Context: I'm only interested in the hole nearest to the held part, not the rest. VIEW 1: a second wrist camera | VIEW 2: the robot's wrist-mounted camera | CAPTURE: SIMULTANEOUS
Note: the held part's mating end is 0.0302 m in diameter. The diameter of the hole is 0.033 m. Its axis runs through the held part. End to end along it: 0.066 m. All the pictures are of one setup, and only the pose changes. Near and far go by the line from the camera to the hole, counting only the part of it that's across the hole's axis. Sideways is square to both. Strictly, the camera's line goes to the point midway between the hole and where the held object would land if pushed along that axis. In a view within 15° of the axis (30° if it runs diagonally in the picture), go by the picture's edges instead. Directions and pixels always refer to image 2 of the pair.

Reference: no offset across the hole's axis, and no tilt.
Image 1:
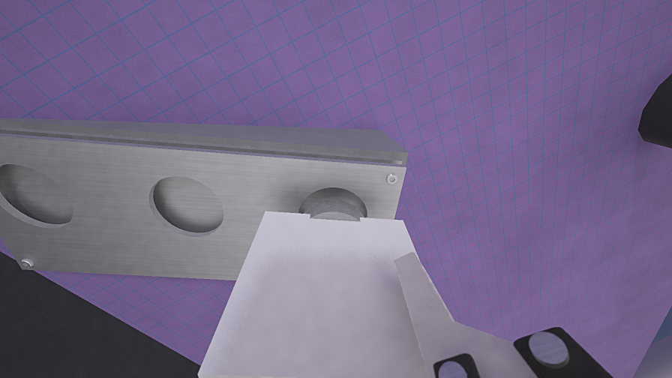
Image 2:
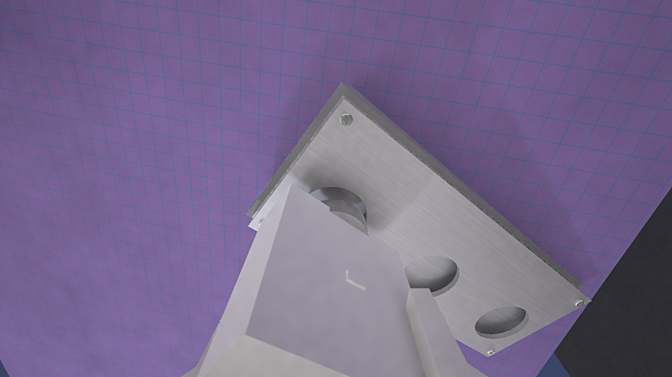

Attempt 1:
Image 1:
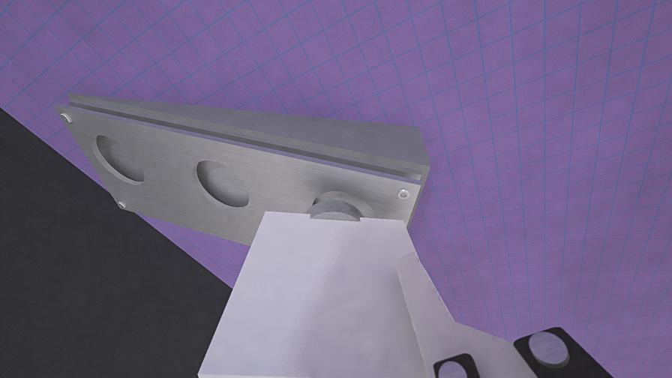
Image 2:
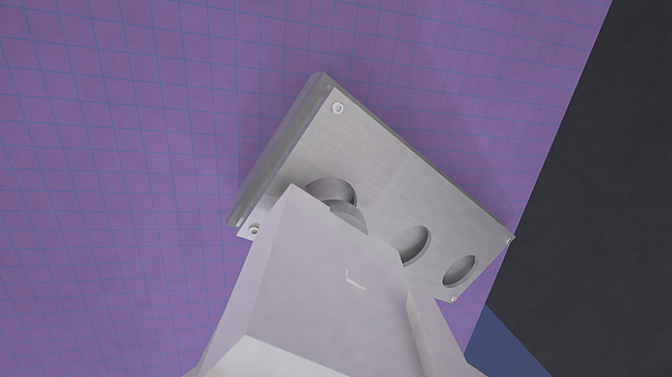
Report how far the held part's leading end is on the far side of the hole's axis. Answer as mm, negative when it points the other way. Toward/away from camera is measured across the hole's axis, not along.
3.5
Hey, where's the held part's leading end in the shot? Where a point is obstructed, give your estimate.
(332, 226)
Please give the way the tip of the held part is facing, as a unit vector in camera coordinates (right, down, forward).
[-0.01, -0.48, 0.88]
